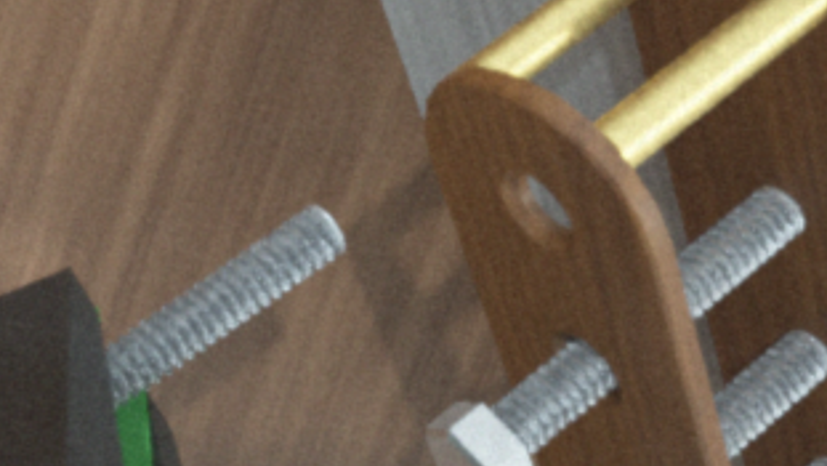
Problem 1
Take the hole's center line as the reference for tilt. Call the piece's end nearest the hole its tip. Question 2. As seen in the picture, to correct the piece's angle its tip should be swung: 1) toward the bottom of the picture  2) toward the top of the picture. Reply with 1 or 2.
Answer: 2
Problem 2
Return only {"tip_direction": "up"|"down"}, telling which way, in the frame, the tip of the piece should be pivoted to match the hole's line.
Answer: {"tip_direction": "up"}
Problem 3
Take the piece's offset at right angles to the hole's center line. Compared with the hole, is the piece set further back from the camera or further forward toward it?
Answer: Further back
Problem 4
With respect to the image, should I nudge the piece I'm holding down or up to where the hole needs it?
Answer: down
